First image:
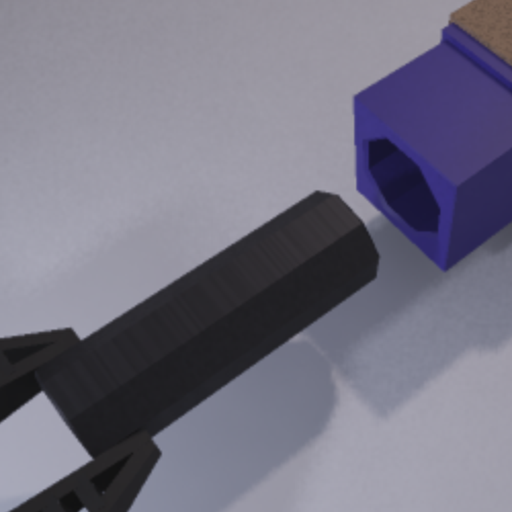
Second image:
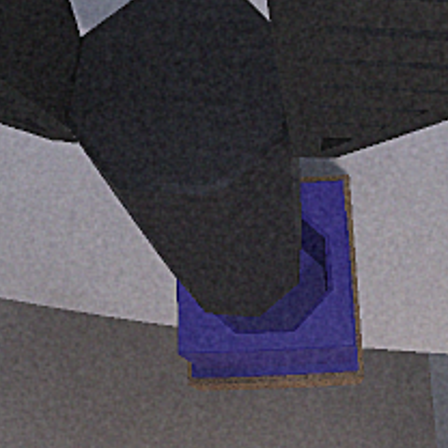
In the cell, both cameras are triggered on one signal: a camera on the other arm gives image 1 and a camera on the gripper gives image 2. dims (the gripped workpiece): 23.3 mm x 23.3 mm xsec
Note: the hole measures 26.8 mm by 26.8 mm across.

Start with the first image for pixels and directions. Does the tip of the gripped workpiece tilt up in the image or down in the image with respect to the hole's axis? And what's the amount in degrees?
down, 0.5°
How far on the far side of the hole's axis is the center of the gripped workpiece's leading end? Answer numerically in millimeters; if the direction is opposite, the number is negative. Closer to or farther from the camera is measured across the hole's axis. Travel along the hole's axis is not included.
-3.5
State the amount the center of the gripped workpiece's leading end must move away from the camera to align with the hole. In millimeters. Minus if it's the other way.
3.5
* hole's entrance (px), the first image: x=400, y=188
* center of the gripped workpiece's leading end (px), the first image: x=349, y=232
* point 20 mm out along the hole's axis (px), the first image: x=338, y=230
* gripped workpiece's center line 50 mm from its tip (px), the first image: x=168, y=354
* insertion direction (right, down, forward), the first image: [0.75, -0.55, 0.37]
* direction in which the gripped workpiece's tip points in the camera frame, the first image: [0.76, -0.54, 0.37]
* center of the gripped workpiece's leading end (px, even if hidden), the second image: x=237, y=254
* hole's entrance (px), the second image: x=262, y=265
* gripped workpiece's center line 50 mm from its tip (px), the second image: x=205, y=161
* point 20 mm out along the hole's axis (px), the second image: x=255, y=241
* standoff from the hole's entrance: 19.2 mm
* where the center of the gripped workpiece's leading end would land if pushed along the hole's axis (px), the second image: x=246, y=276
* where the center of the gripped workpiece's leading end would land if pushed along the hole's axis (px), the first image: x=409, y=191
